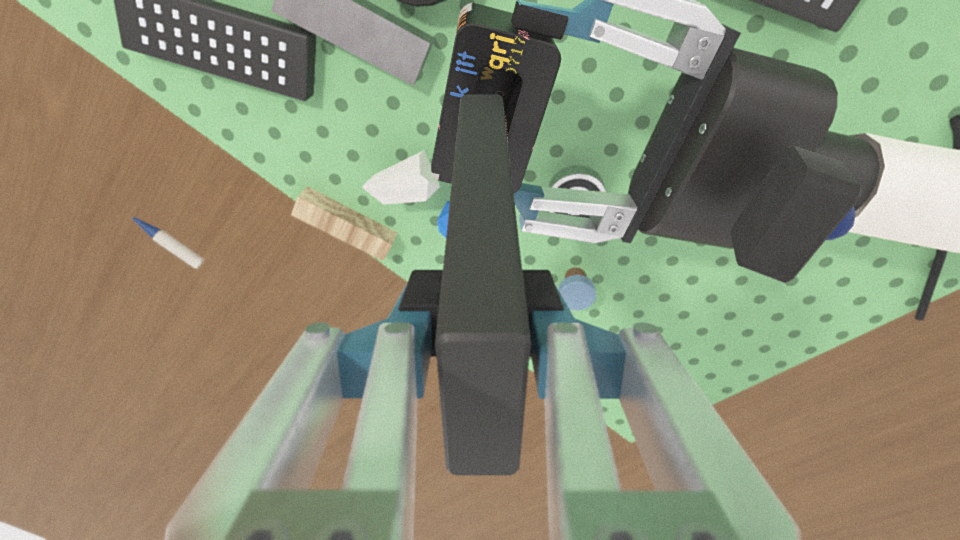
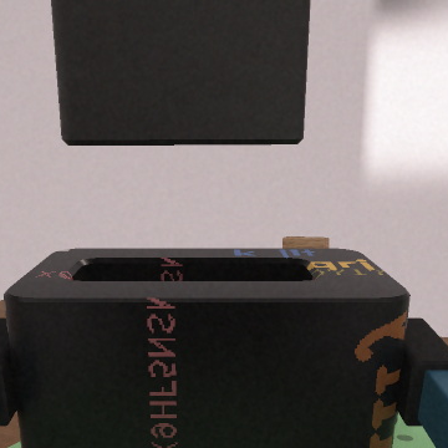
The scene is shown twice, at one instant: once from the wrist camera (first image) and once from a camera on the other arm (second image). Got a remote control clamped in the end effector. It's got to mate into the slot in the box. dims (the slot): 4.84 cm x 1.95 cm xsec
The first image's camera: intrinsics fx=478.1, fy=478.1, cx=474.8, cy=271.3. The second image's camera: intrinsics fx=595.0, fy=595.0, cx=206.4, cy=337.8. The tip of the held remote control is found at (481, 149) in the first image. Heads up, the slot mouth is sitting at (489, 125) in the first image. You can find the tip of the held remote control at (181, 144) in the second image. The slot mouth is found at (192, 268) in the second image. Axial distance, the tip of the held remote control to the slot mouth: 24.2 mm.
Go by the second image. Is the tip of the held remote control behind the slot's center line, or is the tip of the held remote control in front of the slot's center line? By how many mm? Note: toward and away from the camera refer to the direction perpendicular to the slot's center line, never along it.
Behind, 3.2 mm
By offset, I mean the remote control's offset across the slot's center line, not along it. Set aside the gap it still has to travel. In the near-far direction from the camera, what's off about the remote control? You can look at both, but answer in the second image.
It's too far from the camera.
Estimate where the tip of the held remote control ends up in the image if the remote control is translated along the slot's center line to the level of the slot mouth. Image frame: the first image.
(481, 127)
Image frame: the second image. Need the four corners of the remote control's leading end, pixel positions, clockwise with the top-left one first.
(67, 143), (274, 142), (300, 144), (68, 145)
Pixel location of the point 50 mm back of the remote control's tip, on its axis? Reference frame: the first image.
(481, 210)
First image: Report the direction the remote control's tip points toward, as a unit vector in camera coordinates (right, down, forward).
[0.01, -0.61, 0.79]
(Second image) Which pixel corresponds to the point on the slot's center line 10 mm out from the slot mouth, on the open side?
(192, 219)
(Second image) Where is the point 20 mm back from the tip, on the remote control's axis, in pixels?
(180, 31)
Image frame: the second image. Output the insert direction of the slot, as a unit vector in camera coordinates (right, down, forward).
[0.00, 0.94, 0.33]
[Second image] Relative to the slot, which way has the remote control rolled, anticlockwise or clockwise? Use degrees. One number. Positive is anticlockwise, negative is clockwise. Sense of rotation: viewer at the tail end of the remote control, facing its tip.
+14
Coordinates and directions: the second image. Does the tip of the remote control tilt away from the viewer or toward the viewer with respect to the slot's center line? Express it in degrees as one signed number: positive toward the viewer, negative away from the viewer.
0
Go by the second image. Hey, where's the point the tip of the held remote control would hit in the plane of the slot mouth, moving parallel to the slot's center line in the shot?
(183, 265)
